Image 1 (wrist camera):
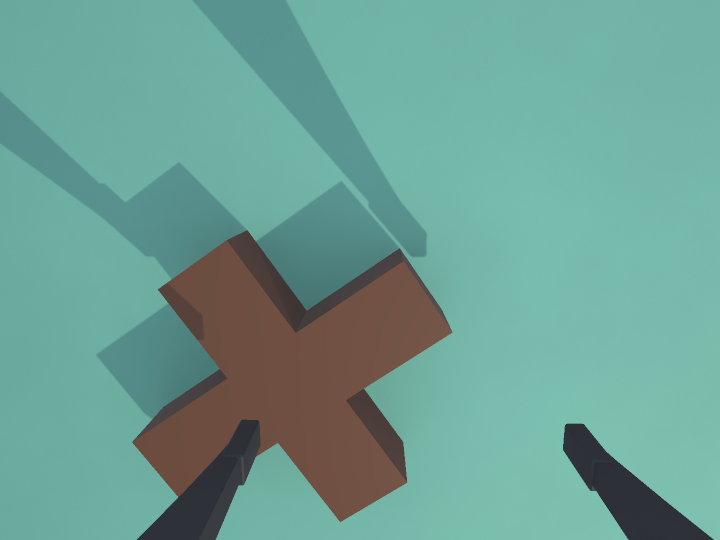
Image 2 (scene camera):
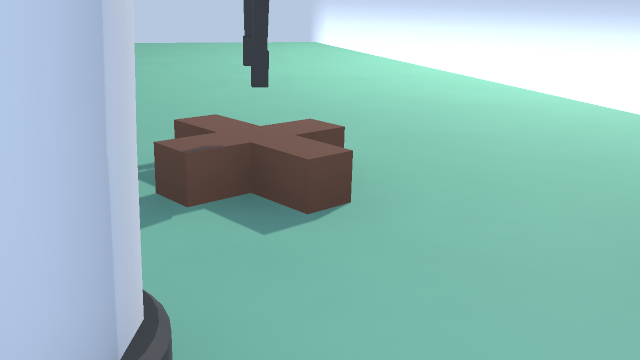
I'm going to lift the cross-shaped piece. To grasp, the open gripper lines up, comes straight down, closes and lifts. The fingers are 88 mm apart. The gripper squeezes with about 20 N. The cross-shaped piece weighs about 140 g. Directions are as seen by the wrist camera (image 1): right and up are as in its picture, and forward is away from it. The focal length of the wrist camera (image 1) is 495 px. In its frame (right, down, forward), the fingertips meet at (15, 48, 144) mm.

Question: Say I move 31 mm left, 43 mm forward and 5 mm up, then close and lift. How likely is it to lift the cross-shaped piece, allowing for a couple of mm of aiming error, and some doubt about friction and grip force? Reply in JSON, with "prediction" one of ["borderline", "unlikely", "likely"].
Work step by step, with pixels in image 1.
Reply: Open fingertips: (202, 383) and (433, 386)
Their height above the table: 11 mm
Way in: a finger hits the cross-shaped piece at (185, 412).
Answer: {"prediction": "unlikely"}

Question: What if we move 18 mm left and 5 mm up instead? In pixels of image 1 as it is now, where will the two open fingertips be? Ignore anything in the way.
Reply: (198, 416) and (499, 419)

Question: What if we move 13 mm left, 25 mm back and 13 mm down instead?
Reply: (186, 519) and (550, 526)
